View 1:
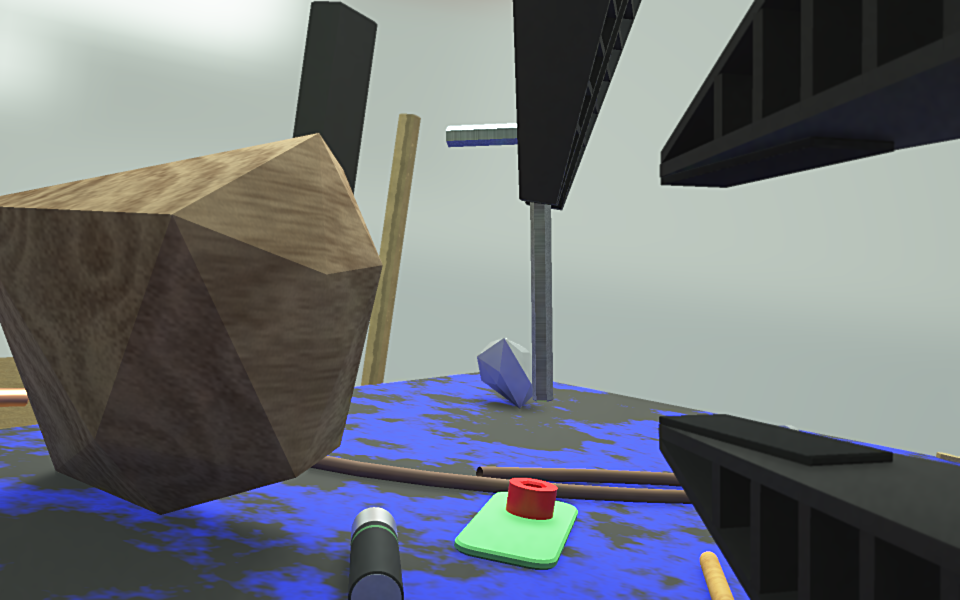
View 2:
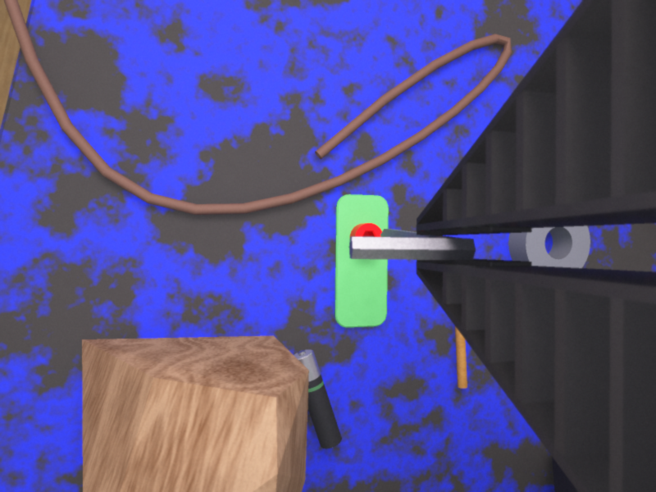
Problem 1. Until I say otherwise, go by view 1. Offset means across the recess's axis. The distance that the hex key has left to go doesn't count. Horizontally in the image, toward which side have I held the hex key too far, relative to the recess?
The left.
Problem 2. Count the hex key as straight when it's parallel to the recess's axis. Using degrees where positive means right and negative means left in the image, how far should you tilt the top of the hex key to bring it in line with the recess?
9.1°
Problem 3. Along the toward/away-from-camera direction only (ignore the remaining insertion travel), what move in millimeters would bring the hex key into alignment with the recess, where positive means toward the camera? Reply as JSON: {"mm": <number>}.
{"mm": 2}
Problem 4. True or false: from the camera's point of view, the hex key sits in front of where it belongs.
False
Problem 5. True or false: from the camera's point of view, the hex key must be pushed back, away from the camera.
False
